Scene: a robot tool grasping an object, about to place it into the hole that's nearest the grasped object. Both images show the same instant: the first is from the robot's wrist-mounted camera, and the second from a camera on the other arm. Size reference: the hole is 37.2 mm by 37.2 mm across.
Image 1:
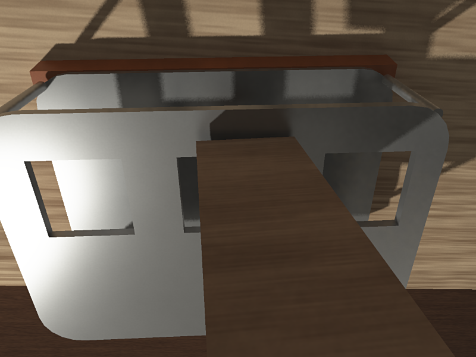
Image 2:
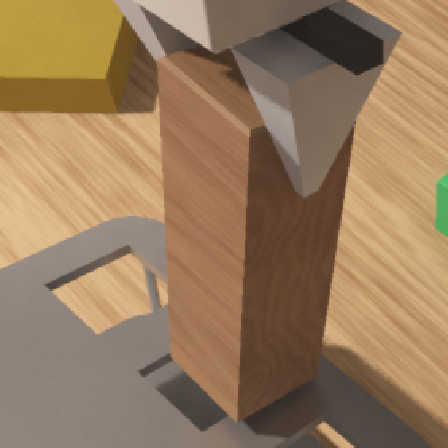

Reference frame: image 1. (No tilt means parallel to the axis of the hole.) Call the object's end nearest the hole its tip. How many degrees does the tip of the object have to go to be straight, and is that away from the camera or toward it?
3.2°, toward the camera
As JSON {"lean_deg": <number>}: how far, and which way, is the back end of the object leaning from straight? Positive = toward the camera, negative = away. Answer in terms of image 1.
{"lean_deg": 3.2}
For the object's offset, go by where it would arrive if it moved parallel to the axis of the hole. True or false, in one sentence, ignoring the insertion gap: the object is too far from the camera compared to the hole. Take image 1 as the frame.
False, it is not too far from the camera.
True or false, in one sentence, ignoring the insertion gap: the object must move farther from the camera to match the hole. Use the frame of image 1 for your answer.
True, it must move farther from the camera.
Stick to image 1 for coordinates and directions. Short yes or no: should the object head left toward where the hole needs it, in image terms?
Yes
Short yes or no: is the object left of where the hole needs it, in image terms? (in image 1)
No
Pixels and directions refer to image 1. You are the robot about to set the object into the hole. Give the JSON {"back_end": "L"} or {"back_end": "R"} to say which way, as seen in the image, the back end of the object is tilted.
{"back_end": "R"}
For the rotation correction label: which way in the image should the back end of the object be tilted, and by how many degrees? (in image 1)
Left, 4.5°
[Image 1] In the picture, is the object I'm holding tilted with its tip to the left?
Yes
